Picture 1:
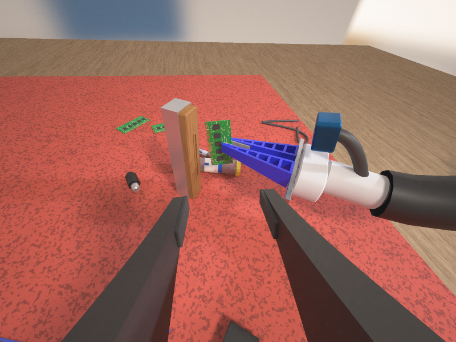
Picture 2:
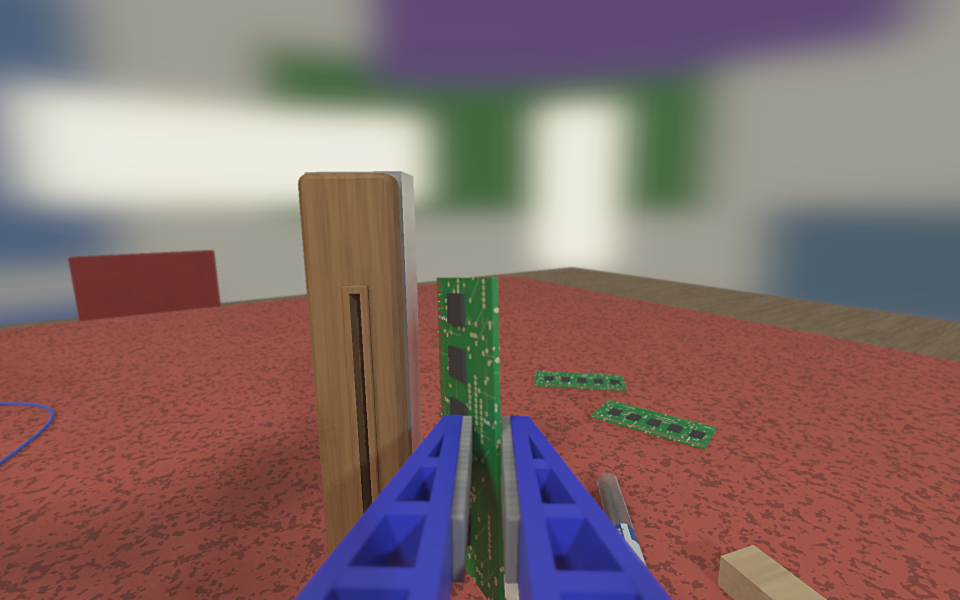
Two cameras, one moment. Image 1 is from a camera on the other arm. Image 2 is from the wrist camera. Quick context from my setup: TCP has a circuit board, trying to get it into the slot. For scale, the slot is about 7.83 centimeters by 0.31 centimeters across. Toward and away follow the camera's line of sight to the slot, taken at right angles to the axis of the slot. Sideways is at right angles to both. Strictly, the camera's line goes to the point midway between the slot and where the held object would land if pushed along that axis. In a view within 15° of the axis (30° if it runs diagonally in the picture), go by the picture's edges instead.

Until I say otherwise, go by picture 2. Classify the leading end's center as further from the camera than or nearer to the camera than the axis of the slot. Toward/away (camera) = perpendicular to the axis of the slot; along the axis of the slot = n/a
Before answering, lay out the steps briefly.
Picture 2: leading end at (442, 410), slot at (362, 419)
Picture 1: leading end at (208, 145), slot at (196, 157)
Let g be the gap along the axis, d the offset away from picture 2's camera, and s the offset to the right in picture 2
s ≈ 21.0 mm
In picture 2 it looks -13.0 mm out along the axis: 0.49 g + 0.86 d - 0.12 s = -13.0
In picture 1 it looks 10.5 mm out along the axis: 0.92 g + 0.16 d + 0.37 s = 10.5
Solving: g = 5.6 mm, d = -15.4 mm
Final answer: nearer
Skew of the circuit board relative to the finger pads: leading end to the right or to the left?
left
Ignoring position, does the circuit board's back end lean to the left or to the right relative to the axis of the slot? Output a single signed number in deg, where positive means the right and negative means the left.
21
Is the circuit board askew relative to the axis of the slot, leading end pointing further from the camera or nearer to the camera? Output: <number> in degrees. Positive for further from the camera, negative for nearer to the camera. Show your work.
Leading end at (442, 410)
30 mm back along its center line: (489, 443)
If it were straight, that would be at (430, 467)
The difference has a component of 36.0 px nearer to the camera
At about 4.03 px/mm, that's 36.0 / 4.03 = 8.9 mm
Its back end leans asin(8.9 / 30) = 17° that way, so its leading end points further from the camera
Final answer: 17
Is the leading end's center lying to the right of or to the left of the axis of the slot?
right
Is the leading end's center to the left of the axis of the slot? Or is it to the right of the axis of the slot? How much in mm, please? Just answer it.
right, 21.0 mm
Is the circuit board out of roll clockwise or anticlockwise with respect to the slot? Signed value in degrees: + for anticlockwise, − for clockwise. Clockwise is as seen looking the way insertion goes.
-1
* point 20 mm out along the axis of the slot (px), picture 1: (209, 161)
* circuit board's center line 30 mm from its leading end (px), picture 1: (228, 143)
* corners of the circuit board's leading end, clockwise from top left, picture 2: (436, 283), (441, 283), (449, 532), (443, 533)
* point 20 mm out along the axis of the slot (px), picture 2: (341, 454)
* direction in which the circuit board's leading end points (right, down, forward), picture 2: [-0.43, -0.04, 0.90]
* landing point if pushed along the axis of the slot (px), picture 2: (444, 402)
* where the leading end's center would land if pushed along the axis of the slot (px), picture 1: (205, 144)
